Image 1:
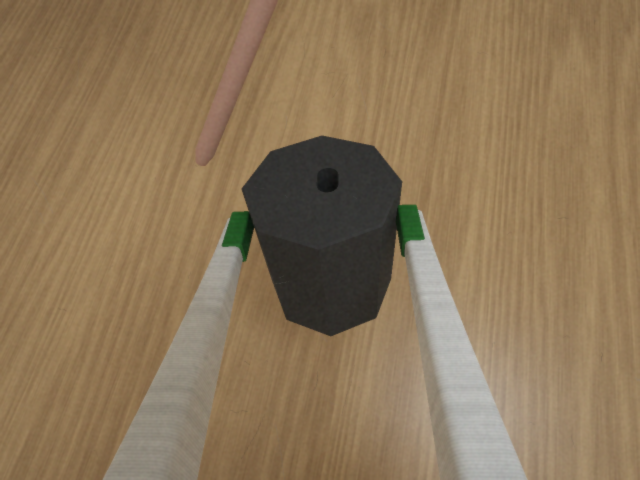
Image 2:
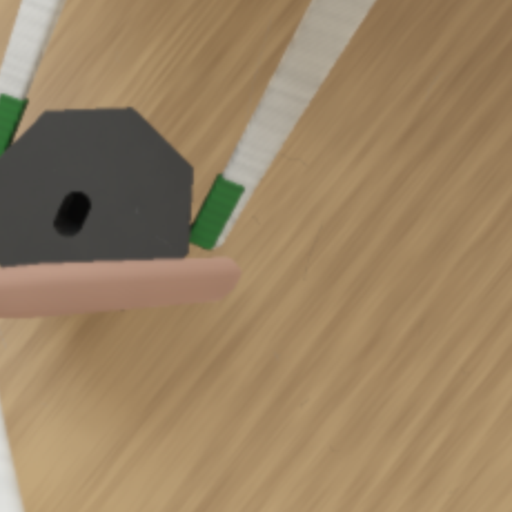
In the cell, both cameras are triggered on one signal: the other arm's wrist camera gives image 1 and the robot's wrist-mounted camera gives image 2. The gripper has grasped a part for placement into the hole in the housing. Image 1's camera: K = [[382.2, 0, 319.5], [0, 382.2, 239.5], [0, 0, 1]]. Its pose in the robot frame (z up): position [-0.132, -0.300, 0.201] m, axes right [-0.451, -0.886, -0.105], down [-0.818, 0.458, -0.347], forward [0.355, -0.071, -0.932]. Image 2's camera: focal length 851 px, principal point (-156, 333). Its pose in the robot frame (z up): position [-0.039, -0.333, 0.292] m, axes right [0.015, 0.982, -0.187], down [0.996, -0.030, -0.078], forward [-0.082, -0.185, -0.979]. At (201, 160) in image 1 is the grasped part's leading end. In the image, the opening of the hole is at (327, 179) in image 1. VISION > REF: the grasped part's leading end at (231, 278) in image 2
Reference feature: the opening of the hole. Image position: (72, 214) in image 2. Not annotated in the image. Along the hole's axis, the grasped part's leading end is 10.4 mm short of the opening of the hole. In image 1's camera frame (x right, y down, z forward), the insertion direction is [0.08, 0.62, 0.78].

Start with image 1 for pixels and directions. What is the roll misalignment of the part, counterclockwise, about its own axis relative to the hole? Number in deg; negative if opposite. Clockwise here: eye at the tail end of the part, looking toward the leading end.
-1
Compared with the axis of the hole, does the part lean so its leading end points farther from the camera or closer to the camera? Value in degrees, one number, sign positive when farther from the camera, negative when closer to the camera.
0
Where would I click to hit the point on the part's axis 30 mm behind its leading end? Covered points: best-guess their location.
(242, 57)
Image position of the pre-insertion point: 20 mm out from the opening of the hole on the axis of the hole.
(322, 119)
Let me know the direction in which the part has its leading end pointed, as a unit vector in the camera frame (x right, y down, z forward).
[-0.48, 0.65, 0.58]
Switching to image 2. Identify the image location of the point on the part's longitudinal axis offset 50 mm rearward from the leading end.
(64, 289)
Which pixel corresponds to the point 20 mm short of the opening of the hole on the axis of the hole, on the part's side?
(64, 221)
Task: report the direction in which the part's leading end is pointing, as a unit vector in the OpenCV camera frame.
[0.81, -0.07, 0.59]
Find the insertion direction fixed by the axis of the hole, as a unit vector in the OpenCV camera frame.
[0.33, -0.20, 0.92]
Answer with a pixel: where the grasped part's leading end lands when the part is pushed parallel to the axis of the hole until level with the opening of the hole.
(226, 271)
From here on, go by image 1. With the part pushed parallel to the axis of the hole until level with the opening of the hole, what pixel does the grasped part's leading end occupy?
(213, 187)
